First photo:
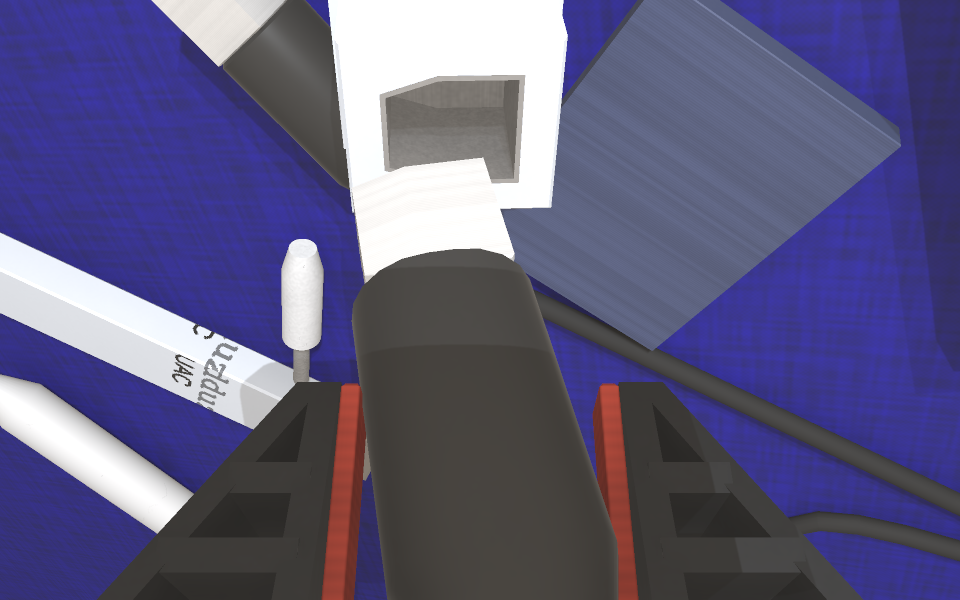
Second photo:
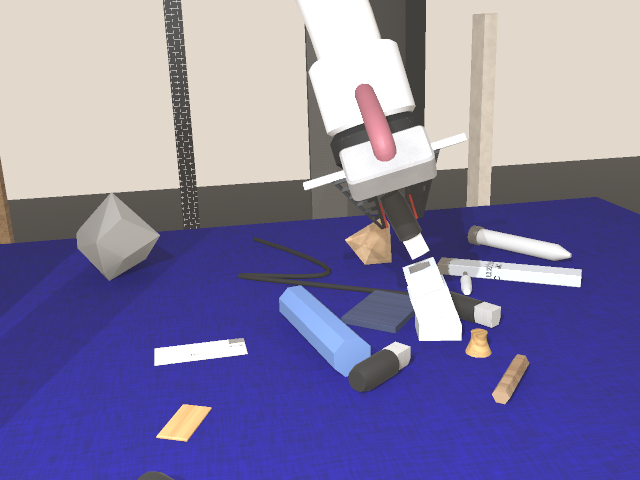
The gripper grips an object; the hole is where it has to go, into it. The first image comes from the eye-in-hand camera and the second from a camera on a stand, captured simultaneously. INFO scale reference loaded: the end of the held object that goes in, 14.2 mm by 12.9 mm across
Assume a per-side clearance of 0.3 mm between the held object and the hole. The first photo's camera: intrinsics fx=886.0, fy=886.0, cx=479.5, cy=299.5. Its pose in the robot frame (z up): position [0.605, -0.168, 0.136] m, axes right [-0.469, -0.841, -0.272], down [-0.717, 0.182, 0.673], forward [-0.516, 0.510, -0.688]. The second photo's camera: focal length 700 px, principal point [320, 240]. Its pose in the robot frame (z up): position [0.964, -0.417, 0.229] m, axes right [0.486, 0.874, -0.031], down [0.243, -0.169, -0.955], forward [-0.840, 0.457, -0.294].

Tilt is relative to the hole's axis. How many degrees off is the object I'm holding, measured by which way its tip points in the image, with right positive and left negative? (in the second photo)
8°
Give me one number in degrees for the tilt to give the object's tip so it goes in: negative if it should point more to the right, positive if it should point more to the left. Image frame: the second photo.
+8°
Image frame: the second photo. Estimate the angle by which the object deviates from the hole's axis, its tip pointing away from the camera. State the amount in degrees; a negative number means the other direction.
-1
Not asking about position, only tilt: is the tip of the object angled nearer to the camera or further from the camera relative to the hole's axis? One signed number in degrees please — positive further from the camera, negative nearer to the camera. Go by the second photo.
-1
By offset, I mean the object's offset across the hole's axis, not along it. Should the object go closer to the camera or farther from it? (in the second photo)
Closer
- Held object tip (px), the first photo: [419, 210]
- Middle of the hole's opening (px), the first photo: [452, 132]
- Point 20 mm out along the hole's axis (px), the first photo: [460, 247]
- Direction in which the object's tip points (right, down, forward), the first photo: [-0.19, -0.70, 0.68]
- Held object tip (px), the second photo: [420, 253]
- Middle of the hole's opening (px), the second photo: [419, 267]
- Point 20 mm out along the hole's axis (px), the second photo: [410, 243]
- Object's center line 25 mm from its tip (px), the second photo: [405, 224]
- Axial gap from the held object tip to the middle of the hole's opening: 8.6 mm
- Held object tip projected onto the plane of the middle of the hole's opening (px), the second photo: [423, 263]
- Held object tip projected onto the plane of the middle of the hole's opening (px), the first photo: [418, 164]
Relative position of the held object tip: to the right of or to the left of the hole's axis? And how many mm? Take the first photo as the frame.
Left, 4.1 mm
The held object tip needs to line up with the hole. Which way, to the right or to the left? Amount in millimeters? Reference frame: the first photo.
Right, 4.1 mm
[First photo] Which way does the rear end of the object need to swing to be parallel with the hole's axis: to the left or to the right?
Left
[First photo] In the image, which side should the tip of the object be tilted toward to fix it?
Right
